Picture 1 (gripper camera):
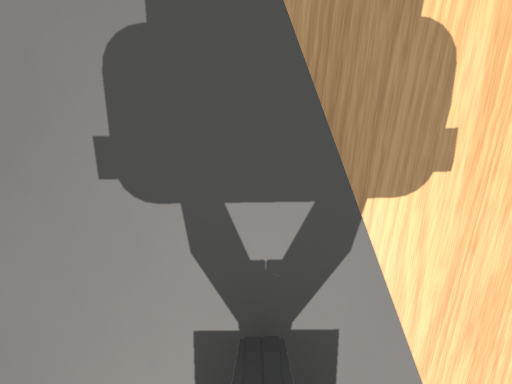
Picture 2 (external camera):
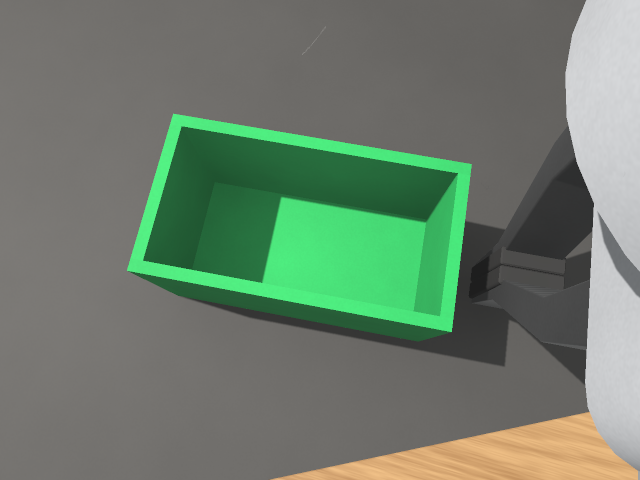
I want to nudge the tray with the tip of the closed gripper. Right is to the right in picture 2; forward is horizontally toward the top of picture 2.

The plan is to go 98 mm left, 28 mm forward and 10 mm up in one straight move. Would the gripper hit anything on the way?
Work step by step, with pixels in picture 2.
Path of the gripper's tip: (496, 286) to (251, 213)
Height above the table: 6 mm to 16 mm
After 16 mm, a finger hits the tray at (429, 283).
Answer: Yes.
